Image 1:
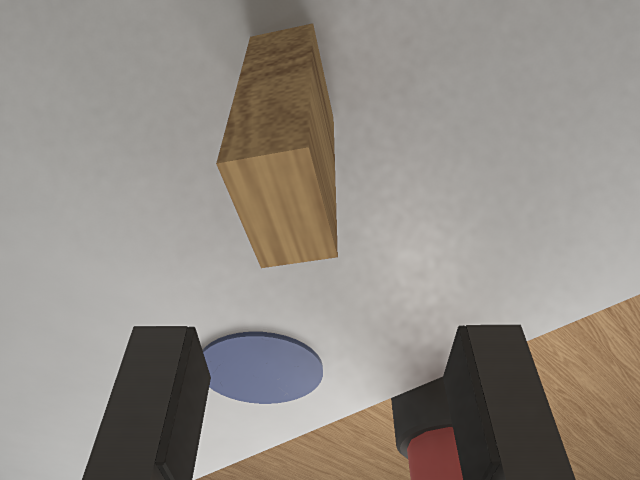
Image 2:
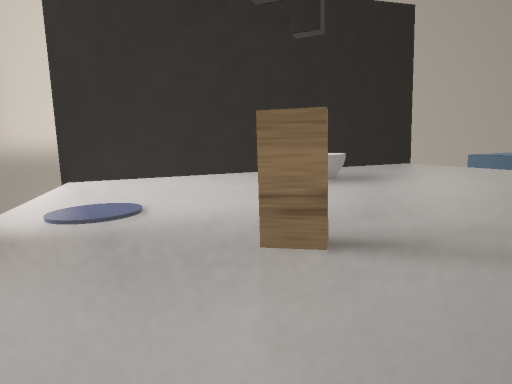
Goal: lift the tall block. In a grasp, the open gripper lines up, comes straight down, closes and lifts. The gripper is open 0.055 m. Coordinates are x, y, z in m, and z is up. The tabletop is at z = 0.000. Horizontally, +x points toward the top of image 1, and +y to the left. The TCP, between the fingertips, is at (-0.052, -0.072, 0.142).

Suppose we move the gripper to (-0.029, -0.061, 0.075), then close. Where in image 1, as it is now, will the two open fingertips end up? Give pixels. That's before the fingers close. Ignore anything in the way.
(196, 108) and (385, 106)

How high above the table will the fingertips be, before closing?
0.075 m

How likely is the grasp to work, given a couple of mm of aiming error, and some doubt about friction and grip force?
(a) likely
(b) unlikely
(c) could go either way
c

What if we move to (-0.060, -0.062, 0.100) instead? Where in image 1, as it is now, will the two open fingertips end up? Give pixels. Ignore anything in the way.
(202, 244) and (386, 243)

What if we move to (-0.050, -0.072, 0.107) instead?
(227, 237) and (428, 236)

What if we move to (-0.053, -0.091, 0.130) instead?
(291, 313) and (517, 312)

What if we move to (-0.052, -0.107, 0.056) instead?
(347, 142) and (505, 140)

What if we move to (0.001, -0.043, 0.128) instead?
(4, 108) and (323, 105)

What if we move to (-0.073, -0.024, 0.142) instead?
(30, 398) and (246, 397)

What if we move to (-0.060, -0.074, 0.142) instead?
(221, 371) and (455, 370)

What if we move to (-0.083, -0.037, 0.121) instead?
(117, 347) and (300, 347)
